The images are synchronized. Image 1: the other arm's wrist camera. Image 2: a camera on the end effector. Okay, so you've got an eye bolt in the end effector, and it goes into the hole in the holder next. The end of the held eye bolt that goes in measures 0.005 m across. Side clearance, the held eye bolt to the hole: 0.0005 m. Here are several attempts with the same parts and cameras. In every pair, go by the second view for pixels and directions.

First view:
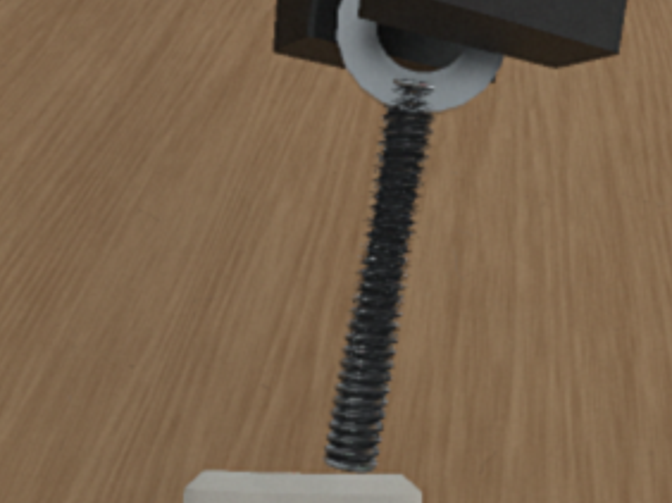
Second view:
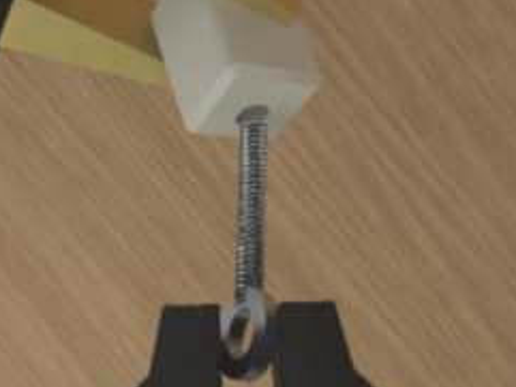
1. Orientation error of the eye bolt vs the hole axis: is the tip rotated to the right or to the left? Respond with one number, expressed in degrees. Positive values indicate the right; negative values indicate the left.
+18
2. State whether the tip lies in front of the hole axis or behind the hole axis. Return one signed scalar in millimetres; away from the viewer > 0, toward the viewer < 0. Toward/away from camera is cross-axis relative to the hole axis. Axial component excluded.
+2.2

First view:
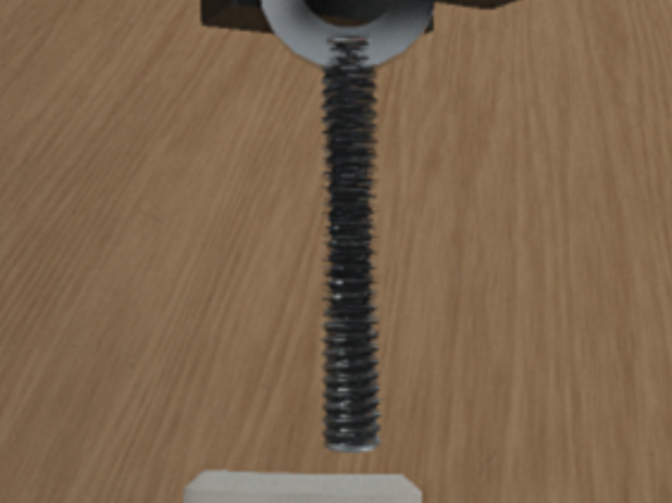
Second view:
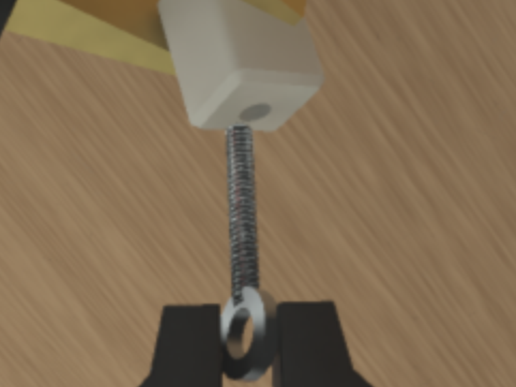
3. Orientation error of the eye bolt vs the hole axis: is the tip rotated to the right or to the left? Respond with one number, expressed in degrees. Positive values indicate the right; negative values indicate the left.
+12
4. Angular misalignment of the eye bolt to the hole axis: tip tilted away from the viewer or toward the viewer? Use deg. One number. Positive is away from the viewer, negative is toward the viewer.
+10

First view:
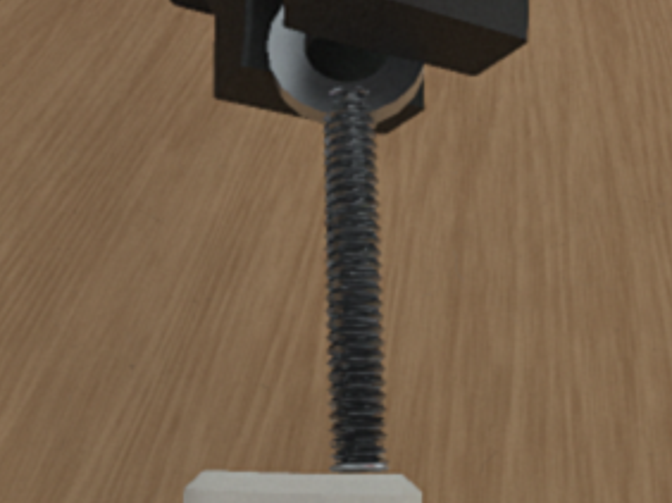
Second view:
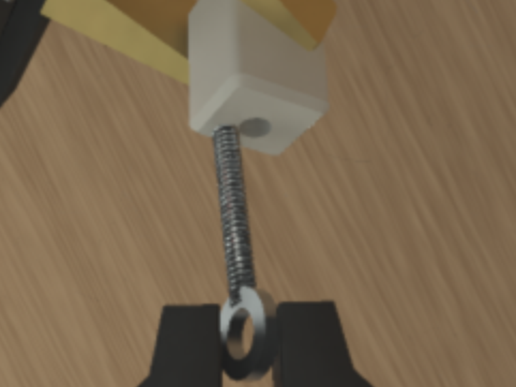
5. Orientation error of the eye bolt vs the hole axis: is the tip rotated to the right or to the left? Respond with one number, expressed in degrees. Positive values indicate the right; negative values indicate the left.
-4
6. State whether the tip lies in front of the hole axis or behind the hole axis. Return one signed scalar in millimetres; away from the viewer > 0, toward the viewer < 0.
0.0
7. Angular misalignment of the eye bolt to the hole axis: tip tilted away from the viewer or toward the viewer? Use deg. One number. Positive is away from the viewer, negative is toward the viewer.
0

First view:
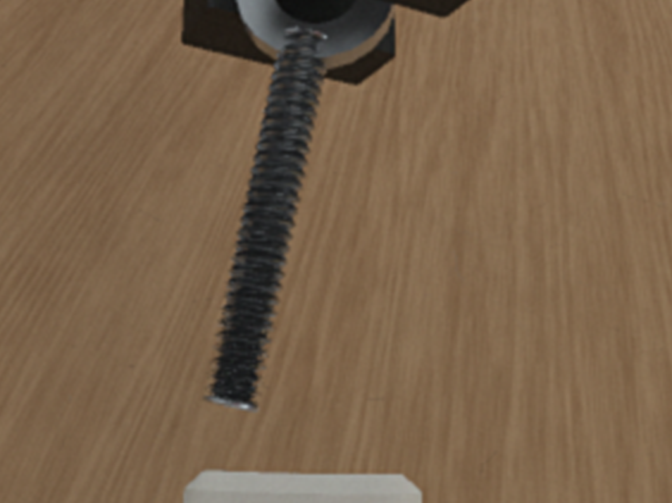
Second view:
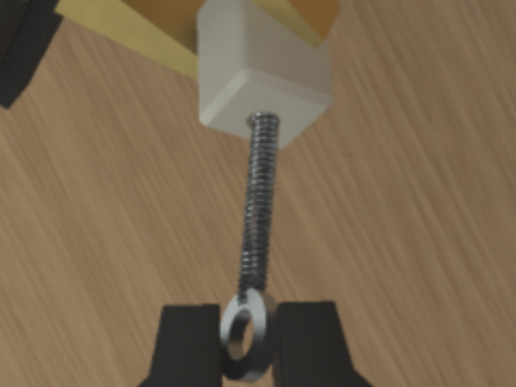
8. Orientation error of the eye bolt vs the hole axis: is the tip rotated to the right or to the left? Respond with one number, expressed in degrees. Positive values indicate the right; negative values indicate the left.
+7
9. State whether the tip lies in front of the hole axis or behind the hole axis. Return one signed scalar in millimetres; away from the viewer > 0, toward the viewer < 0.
-8.8
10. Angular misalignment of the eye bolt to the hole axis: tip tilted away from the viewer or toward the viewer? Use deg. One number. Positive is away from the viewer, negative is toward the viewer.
-7

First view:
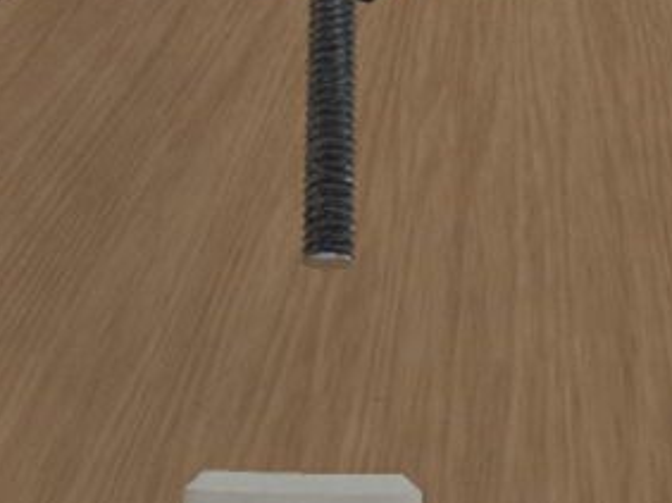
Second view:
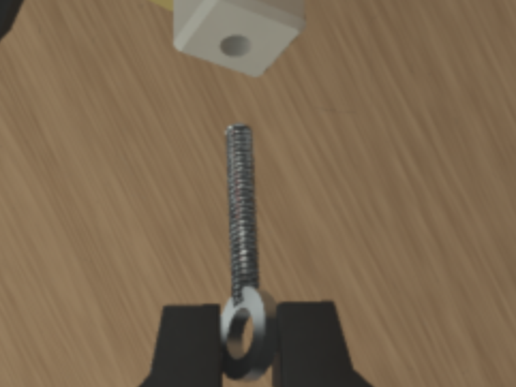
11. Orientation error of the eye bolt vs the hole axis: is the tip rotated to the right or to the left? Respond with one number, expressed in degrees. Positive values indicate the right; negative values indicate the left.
0
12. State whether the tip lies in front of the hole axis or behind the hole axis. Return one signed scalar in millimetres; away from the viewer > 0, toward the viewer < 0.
0.0
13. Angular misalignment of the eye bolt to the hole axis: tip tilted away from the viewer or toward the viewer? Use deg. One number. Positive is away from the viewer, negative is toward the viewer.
0
